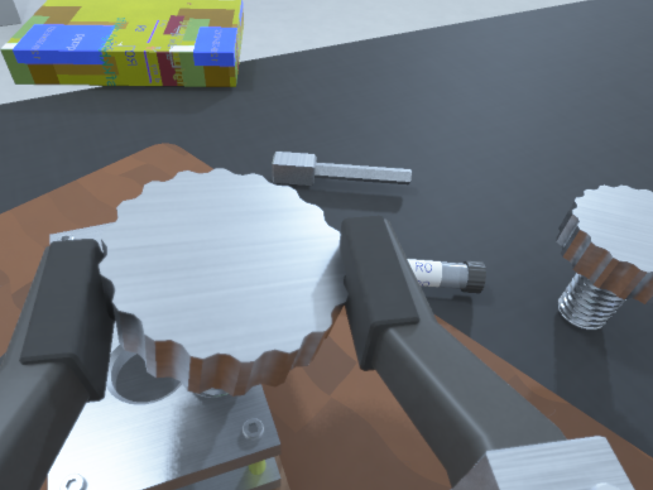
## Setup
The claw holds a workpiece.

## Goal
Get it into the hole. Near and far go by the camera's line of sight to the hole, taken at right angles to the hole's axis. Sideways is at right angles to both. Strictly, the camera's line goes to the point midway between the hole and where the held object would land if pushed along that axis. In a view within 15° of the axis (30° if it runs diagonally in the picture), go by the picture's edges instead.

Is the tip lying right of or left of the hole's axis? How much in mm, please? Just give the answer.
Right, 17 mm
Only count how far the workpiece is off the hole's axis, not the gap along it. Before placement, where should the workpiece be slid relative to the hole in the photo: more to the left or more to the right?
It should be slid more to the left.
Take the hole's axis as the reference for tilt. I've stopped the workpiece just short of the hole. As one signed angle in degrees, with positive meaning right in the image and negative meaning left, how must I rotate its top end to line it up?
-9°
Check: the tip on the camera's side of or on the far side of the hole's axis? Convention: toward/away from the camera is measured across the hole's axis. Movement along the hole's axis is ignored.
Camera's side
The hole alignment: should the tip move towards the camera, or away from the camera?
Away
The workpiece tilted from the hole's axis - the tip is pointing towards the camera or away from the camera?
Away
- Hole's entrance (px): (148, 365)
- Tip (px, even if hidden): (213, 365)
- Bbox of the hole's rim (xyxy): [109, 335, 185, 399]
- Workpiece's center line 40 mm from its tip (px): (228, 275)
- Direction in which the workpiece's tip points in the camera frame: [-0.21, 0.60, 0.77]
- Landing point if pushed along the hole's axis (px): (214, 370)
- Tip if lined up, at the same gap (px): (145, 360)
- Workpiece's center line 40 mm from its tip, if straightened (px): (192, 263)
